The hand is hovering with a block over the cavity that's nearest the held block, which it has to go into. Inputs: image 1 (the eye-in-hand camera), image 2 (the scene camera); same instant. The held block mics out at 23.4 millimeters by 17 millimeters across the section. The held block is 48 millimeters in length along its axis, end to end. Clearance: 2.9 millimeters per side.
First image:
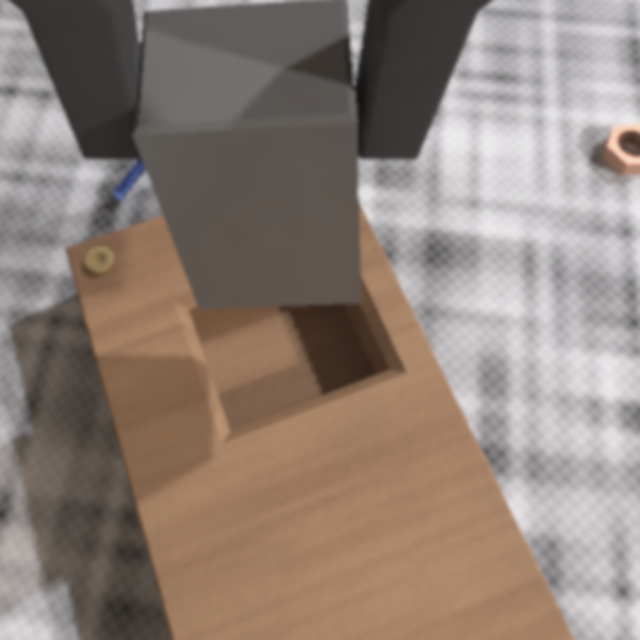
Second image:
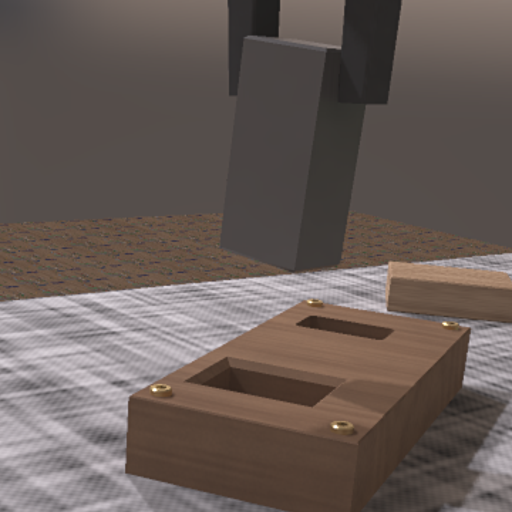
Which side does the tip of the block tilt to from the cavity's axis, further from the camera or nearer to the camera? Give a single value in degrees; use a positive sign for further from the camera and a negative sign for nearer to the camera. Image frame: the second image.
2
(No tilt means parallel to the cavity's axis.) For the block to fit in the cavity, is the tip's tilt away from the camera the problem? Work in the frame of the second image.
Yes
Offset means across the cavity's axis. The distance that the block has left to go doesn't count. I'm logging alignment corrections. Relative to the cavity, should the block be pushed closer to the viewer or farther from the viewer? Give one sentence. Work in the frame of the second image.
It should be pushed farther from the viewer.
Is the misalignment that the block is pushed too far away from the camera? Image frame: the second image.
No
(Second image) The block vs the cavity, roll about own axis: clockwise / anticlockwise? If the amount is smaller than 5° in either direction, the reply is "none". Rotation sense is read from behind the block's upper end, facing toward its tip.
clockwise
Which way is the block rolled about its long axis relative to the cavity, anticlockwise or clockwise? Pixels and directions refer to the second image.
clockwise
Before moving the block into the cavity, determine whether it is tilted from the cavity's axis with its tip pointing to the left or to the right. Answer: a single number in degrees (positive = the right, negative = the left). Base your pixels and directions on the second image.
-3
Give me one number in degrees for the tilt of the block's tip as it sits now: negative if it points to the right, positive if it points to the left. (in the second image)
+3°
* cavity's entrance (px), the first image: (286, 334)
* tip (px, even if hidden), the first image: (278, 254)
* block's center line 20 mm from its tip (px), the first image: (266, 187)
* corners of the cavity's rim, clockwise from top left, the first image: (187, 305), (338, 251), (391, 365), (229, 427)
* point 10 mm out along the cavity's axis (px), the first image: (286, 312)
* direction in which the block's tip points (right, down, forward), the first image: [0.10, 0.58, 0.81]
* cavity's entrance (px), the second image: (267, 380)
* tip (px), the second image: (279, 258)
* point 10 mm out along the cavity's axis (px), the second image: (271, 341)
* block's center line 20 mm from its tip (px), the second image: (291, 172)
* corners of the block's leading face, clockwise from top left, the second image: (223, 249), (266, 244), (335, 266), (293, 272)
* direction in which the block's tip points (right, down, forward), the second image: [-0.12, 0.92, 0.38]
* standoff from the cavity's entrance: 30.6 mm
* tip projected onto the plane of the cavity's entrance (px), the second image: (267, 381)
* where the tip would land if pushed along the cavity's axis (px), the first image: (282, 331)
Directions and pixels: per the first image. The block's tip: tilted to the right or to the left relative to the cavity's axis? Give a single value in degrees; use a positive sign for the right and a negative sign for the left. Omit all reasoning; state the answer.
3
